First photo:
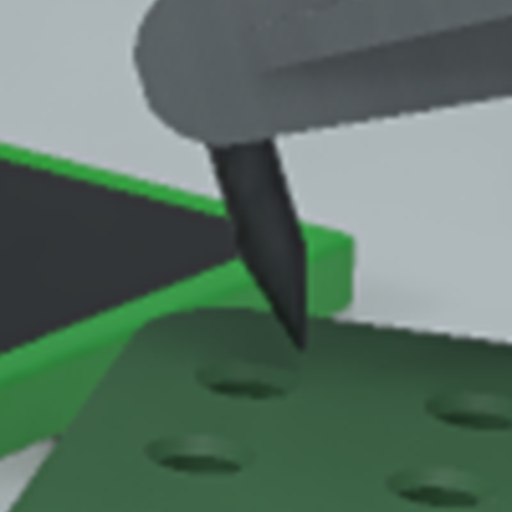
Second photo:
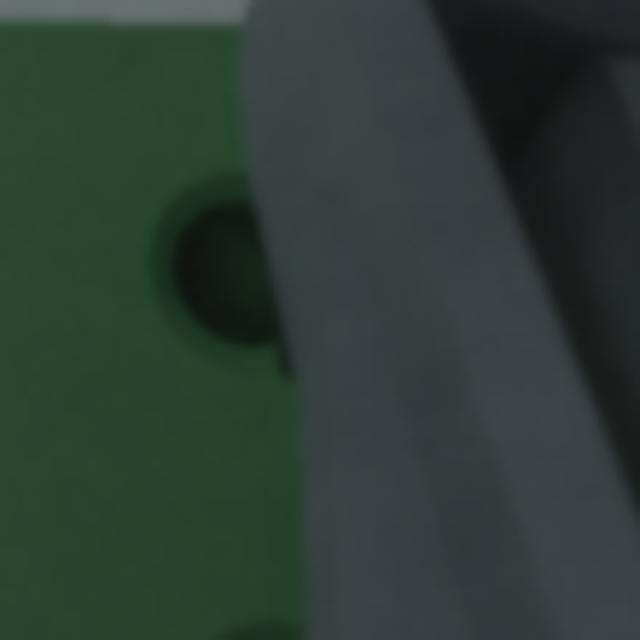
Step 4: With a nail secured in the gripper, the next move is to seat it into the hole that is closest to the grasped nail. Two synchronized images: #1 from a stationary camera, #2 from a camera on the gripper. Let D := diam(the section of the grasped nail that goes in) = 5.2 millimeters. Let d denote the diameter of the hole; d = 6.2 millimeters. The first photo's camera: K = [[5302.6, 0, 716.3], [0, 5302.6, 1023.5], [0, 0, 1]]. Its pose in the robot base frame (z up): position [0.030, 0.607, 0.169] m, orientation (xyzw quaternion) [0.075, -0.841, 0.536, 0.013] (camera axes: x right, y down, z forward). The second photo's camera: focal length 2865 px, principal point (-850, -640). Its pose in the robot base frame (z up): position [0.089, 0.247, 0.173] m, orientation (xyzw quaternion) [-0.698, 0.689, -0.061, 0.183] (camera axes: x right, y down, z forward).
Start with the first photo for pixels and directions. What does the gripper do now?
Tilt the nail's tail end 21° right and 10° closer to the camera, pivoting on its tip. Shift the nail 4.1 mm left. Then push it straight in.

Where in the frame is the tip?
(303, 350)

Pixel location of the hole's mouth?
(248, 380)

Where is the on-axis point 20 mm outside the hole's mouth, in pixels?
(265, 127)

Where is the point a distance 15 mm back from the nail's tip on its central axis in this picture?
(245, 161)

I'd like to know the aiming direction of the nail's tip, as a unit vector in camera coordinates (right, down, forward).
[0.27, 0.92, 0.27]

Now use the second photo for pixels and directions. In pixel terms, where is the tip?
(288, 371)

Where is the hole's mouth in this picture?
(251, 272)

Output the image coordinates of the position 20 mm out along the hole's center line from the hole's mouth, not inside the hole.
(353, 249)

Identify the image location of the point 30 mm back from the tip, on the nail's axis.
(515, 11)

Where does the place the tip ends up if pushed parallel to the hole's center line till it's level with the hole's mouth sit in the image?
(275, 371)

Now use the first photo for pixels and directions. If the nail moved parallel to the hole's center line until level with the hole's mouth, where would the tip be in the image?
(301, 384)
